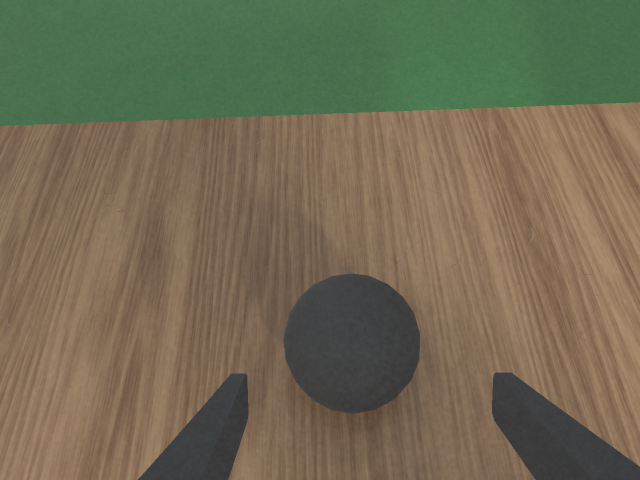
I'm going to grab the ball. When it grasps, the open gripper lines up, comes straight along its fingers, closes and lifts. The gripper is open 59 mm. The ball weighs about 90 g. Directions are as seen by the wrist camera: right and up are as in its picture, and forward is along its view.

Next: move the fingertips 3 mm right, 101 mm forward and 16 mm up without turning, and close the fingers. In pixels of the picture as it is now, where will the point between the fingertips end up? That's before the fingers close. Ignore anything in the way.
[352, 284]

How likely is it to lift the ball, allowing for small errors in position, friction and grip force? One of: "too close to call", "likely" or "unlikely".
unlikely

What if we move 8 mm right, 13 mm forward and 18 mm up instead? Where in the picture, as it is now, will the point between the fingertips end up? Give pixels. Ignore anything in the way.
[395, 311]

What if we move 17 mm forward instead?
[361, 372]

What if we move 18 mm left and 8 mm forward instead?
[297, 382]

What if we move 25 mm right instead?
[474, 393]

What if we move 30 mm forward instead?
[358, 360]

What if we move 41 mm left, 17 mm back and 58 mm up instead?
[179, 135]

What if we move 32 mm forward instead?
[358, 358]
